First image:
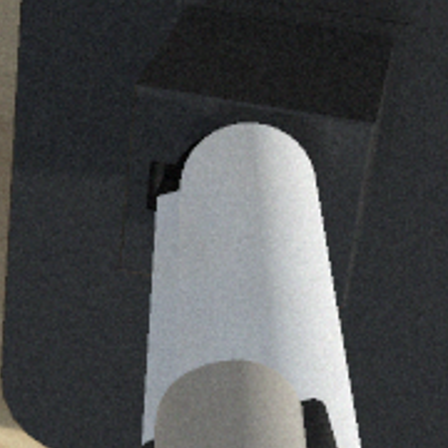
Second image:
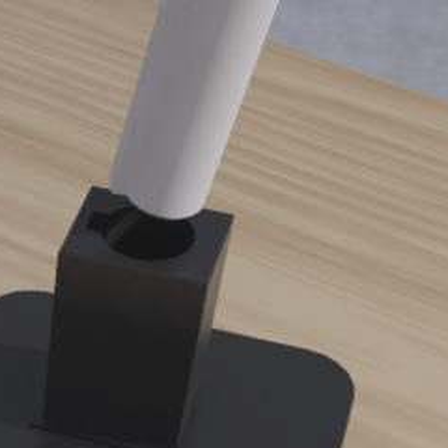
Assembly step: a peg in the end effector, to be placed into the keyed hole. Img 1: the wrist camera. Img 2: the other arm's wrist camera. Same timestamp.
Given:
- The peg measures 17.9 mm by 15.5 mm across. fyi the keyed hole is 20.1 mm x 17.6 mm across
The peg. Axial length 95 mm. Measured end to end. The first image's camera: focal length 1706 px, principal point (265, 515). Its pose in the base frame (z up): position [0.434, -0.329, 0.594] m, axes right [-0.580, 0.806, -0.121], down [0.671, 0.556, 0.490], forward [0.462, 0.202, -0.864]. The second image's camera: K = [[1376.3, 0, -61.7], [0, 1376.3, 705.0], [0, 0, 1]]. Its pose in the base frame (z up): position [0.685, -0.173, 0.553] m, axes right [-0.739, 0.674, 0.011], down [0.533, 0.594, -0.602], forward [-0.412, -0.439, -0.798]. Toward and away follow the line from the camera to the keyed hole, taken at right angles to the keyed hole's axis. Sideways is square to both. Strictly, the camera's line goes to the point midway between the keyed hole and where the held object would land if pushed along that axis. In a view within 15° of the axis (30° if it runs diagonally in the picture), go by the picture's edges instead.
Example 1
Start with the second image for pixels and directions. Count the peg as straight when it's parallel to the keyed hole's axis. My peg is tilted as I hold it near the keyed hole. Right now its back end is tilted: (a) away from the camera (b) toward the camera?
b
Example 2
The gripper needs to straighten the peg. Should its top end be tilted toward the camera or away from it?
away
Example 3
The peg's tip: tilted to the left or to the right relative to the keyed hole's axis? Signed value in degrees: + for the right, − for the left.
-9
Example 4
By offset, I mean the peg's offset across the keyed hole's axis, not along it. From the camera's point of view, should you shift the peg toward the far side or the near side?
The near side
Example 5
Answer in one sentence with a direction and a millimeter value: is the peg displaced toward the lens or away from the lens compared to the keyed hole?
It is displaced 3.6 mm away from the lens.
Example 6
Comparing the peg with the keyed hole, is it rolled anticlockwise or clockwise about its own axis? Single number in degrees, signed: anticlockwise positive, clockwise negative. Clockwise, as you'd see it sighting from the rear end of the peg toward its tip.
23
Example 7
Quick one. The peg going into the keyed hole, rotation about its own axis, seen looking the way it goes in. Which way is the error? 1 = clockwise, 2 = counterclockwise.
2
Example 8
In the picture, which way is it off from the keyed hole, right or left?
right
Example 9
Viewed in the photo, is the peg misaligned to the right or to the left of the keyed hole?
Right
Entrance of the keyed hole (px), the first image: (242, 200)
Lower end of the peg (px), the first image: (248, 186)
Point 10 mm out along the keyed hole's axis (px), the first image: (230, 229)
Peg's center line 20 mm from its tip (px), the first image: (252, 252)
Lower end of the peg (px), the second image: (161, 195)
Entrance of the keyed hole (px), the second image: (147, 232)
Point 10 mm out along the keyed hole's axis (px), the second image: (155, 183)
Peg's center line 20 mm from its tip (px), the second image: (195, 96)
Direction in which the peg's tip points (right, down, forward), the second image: [-0.16, 0.55, 0.82]
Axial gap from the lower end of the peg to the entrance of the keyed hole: 5.5 mm
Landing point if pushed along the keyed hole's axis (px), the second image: (157, 222)
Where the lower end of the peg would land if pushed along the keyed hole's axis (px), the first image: (254, 170)
